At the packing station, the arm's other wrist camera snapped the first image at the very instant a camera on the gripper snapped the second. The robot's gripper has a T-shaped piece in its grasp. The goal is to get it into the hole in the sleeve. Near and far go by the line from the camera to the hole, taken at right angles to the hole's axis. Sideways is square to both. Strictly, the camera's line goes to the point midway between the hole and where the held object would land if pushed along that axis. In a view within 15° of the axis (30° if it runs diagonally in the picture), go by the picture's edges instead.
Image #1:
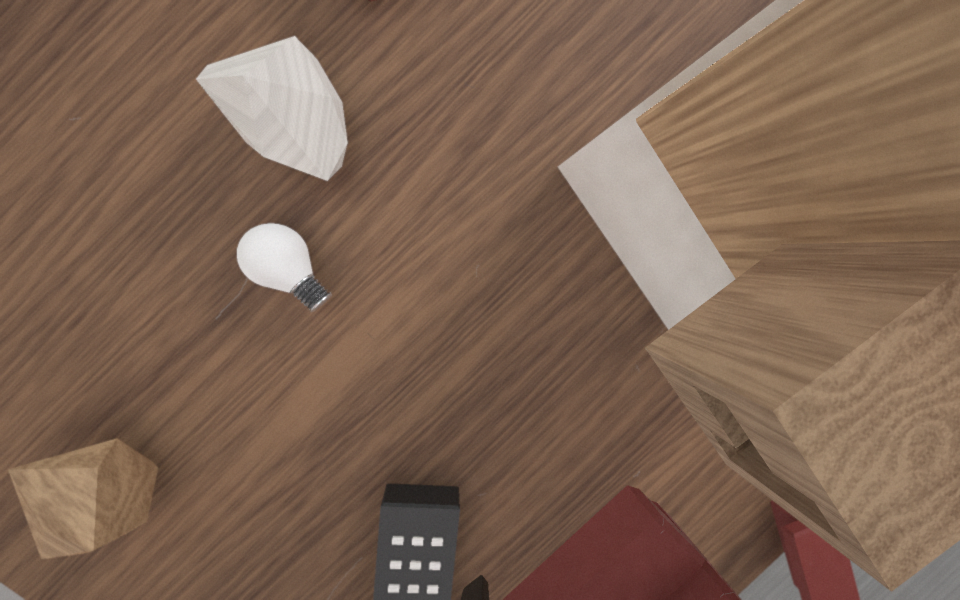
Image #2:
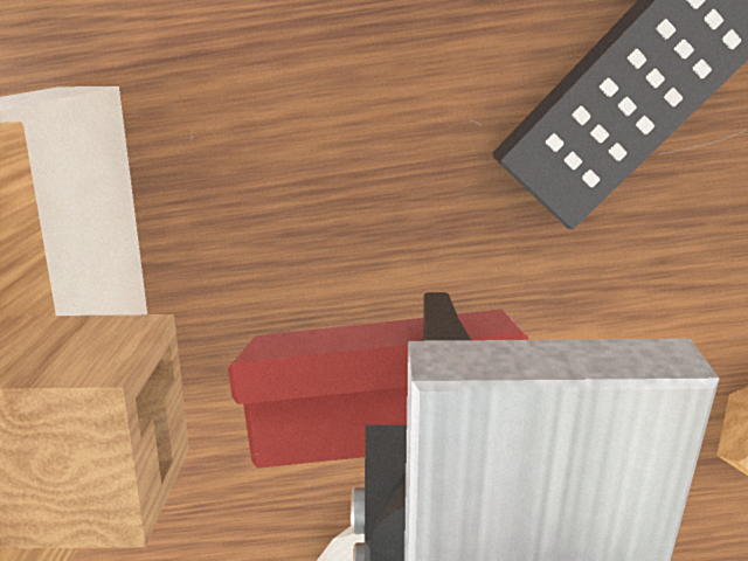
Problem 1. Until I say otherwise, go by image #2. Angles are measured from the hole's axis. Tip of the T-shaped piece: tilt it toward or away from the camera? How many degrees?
Toward, 3°
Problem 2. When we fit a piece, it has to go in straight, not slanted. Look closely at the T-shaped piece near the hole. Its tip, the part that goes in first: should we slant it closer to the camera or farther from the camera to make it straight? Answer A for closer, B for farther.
A
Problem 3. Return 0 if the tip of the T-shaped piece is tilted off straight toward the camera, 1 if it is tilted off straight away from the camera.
1
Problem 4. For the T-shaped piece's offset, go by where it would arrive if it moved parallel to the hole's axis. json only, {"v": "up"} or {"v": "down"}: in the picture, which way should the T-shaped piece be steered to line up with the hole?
{"v": "down"}
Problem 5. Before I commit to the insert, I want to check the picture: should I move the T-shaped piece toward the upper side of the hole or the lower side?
Move it toward the lower side in the picture.
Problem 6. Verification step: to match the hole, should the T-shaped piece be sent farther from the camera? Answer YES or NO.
YES
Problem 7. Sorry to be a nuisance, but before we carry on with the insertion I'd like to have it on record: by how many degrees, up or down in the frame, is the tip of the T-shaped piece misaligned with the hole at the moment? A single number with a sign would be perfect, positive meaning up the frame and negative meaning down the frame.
-5°
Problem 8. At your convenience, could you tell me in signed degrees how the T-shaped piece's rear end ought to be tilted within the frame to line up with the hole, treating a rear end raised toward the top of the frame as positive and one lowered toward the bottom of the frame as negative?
-5°
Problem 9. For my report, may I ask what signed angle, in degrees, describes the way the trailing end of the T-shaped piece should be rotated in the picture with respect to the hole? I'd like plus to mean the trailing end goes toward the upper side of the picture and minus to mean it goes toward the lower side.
-5°
